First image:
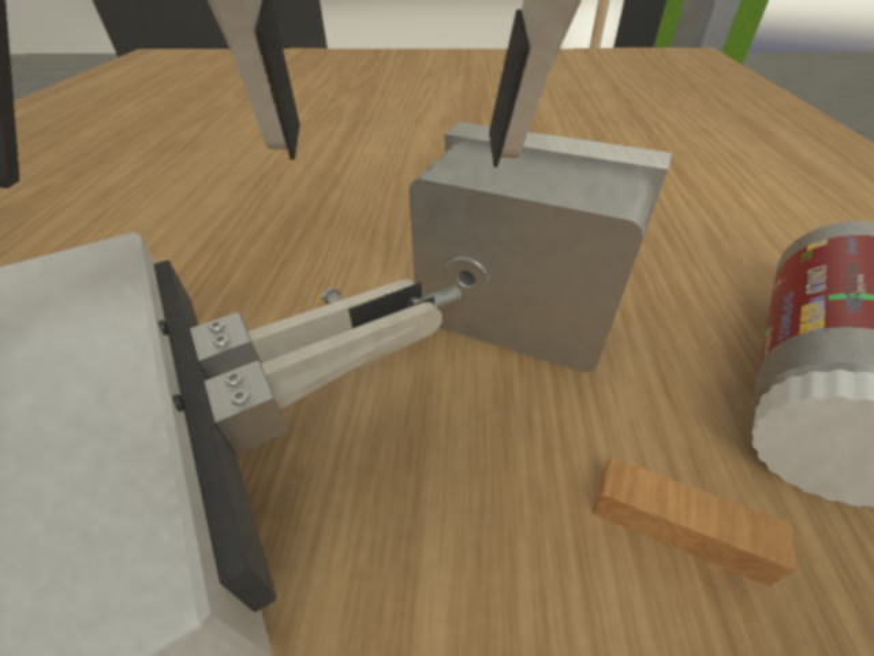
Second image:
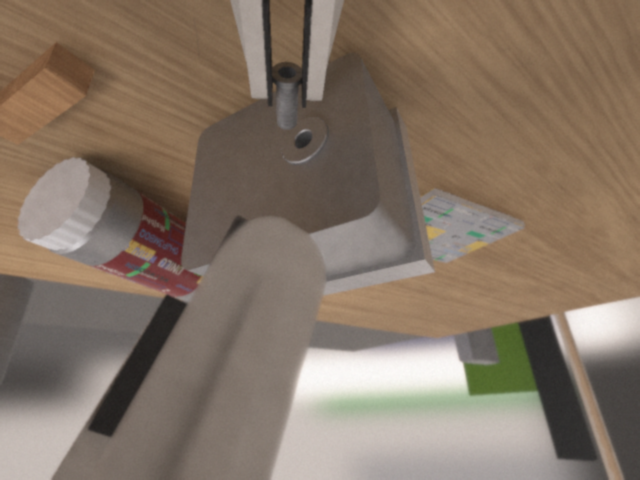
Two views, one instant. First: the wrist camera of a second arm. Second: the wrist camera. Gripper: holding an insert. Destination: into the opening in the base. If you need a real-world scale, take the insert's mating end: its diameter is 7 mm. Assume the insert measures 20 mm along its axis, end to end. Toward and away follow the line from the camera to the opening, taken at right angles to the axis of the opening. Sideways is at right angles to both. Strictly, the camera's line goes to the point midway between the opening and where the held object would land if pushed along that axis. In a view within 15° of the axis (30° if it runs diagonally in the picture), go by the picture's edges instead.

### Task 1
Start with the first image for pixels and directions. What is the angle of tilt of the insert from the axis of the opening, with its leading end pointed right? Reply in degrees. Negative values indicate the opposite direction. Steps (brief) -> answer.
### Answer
Leading end at (456, 292)
10 mm back along its center line: (435, 301)
If it were straight, that would be at (446, 307)
The difference has a component of 13.1 px left
At about 2.57 px/mm, that's 13.1 / 2.57 = 5.1 mm
Its tail end leans asin(5.1 / 10) = 31° that way, so its leading end points right
=> +31

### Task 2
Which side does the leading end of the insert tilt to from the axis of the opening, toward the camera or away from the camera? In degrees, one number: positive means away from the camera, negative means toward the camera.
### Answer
-16
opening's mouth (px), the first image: (466, 279)
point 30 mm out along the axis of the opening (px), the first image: (435, 324)
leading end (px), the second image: (287, 122)
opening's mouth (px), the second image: (302, 139)
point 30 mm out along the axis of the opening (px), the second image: (250, 80)
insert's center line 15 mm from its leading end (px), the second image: (287, 85)
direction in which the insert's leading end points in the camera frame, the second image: [-0.08, 0.45, 0.89]
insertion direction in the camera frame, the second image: [0.49, 0.36, 0.79]
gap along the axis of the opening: 10.4 mm
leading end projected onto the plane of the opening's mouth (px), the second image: (302, 139)
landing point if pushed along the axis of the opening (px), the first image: (466, 278)
